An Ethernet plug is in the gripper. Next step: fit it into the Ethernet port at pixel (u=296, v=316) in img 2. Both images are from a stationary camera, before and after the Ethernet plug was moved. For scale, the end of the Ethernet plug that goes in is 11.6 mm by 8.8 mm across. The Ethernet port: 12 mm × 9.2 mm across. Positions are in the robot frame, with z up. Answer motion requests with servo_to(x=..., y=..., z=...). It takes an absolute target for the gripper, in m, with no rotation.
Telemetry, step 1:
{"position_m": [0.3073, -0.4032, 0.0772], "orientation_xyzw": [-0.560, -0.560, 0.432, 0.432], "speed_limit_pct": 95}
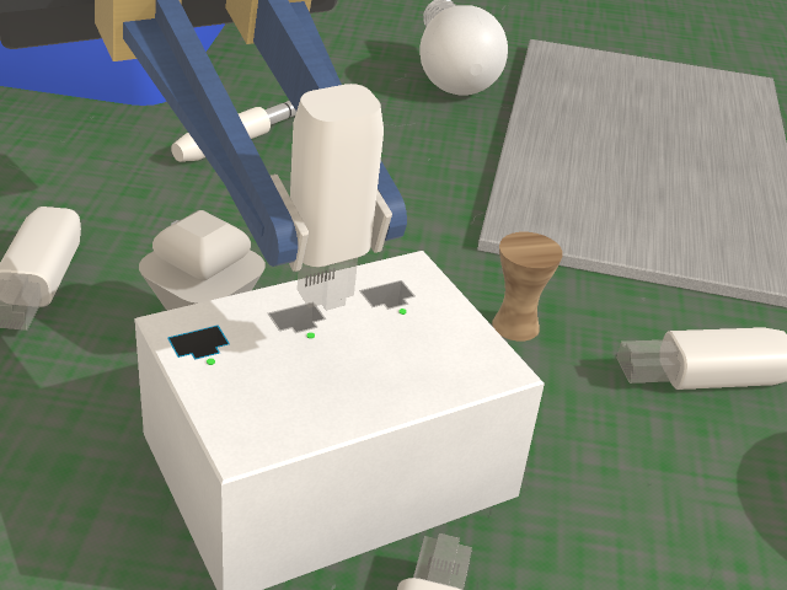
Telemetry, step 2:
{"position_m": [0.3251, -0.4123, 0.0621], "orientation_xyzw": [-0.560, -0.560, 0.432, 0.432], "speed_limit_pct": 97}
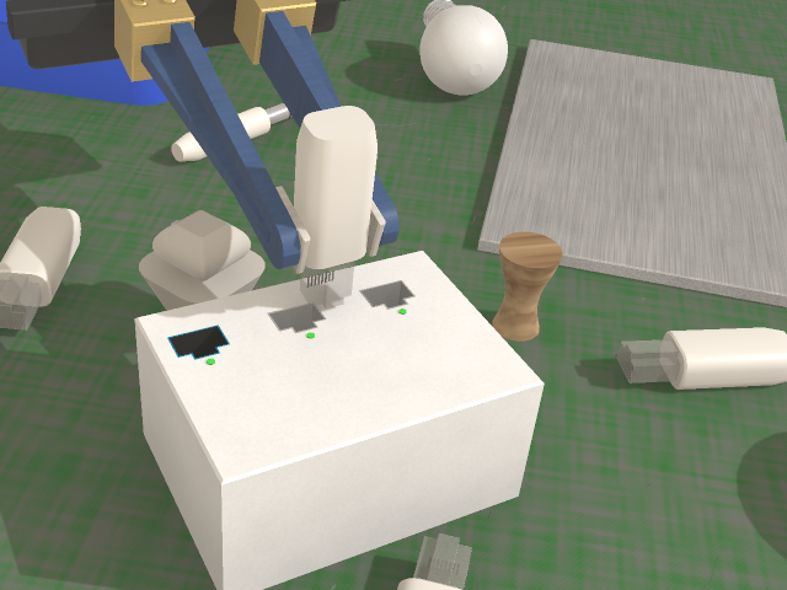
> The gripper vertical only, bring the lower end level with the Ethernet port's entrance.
servo_to(x=0.3251, y=-0.4123, z=0.0604)
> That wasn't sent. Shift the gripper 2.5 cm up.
servo_to(x=0.3251, y=-0.4123, z=0.0871)
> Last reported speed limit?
97%
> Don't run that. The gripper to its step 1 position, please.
servo_to(x=0.3073, y=-0.4032, z=0.0772)
